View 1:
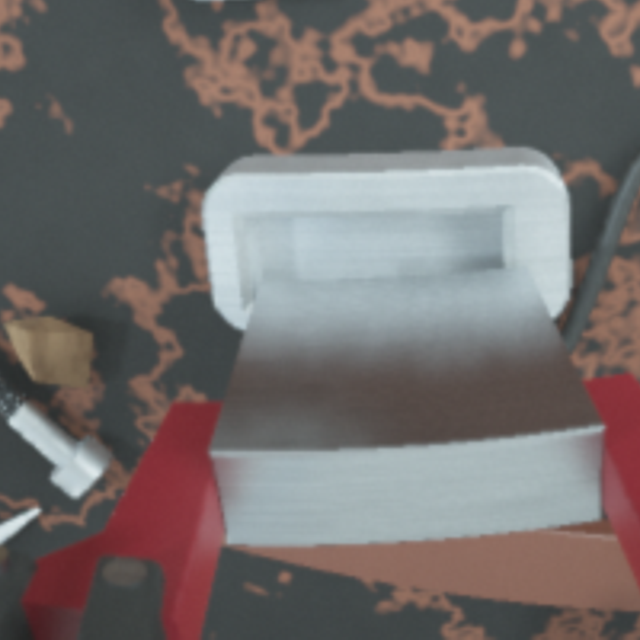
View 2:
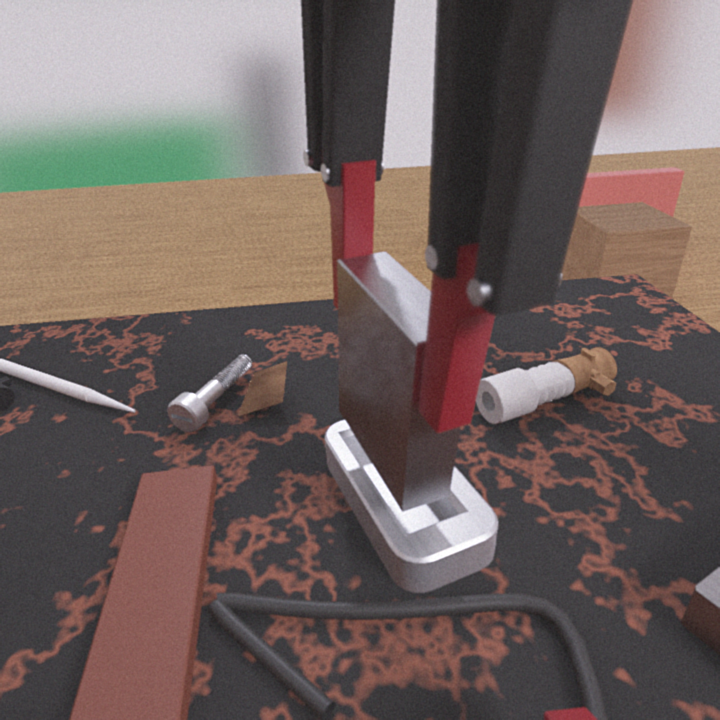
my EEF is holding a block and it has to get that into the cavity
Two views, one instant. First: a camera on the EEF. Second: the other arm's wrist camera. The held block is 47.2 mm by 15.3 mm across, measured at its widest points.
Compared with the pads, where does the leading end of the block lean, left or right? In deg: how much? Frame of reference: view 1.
0 degrees
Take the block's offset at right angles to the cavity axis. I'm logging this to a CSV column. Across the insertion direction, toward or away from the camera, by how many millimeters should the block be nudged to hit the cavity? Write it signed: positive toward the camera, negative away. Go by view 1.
3.8
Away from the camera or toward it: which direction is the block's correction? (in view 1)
Toward the camera.
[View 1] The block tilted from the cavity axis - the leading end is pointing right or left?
left
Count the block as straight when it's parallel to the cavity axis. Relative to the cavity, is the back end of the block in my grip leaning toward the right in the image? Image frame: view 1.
Yes
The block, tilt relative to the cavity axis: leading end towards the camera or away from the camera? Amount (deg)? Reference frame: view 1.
away, 2 degrees
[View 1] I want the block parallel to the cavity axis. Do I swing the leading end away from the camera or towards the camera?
towards
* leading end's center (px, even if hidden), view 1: x=396, y=313
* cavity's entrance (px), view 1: x=374, y=263
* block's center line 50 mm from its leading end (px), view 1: x=409, y=469
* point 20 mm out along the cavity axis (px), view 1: x=365, y=308
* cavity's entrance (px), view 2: x=396, y=467
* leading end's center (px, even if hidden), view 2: x=389, y=451
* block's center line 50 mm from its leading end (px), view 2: x=397, y=313
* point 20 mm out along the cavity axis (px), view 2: x=396, y=420
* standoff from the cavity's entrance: 12.6 mm
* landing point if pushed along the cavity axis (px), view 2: x=389, y=480
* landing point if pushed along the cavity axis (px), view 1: x=400, y=285
